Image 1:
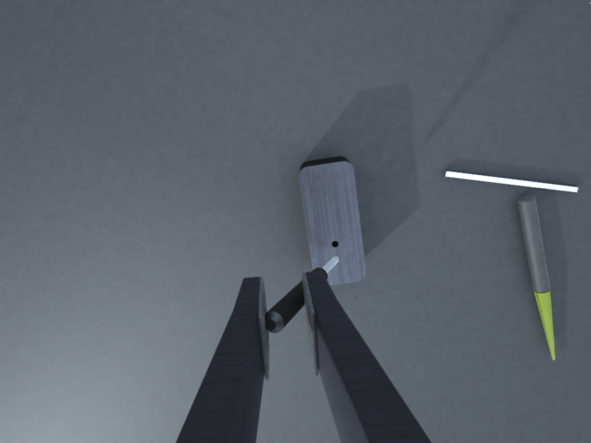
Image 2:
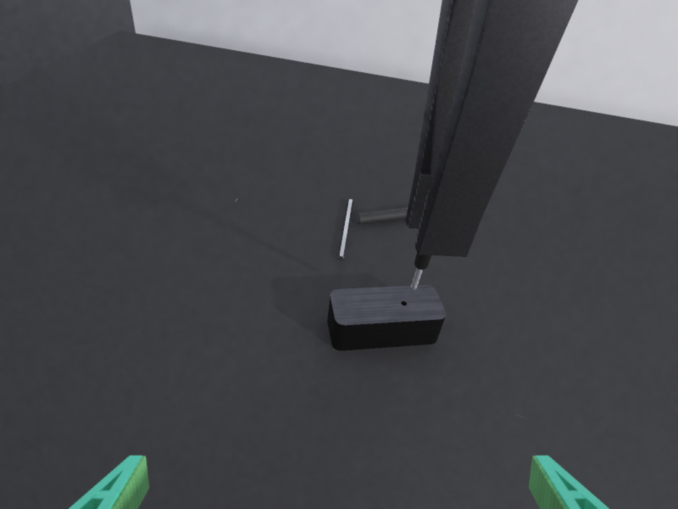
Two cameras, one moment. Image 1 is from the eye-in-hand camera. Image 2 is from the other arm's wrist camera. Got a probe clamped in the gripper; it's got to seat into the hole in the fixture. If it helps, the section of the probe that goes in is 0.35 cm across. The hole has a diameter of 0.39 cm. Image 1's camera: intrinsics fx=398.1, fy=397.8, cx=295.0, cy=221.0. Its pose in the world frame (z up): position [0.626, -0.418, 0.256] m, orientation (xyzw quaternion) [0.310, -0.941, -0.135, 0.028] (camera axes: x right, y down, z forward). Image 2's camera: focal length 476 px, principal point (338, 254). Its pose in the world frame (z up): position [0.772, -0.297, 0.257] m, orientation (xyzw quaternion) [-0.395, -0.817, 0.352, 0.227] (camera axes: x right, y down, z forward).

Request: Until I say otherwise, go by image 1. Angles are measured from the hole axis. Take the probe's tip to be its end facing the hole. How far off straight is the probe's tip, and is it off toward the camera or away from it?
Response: 9°, away from the camera
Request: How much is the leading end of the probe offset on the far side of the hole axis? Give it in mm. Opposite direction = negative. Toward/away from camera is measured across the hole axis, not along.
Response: +3.6
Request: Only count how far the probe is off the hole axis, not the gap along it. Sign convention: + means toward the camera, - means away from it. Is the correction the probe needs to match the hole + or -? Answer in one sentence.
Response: The correction is +.
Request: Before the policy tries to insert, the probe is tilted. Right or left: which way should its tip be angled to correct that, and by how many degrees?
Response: Left, 17 degrees
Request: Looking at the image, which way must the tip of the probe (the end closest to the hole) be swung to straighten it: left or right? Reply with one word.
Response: left
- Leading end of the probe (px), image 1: (338, 257)
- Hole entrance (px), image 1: (335, 244)
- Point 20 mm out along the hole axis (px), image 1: (337, 256)
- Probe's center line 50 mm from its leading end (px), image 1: (307, 287)
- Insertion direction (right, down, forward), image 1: [0.03, -0.27, 0.96]
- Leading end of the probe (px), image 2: (412, 290)
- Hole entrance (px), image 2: (403, 303)
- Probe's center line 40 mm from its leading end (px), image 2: (423, 257)
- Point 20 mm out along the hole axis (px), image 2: (410, 280)
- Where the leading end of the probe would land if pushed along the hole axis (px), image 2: (409, 302)
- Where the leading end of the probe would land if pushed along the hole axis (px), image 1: (336, 250)
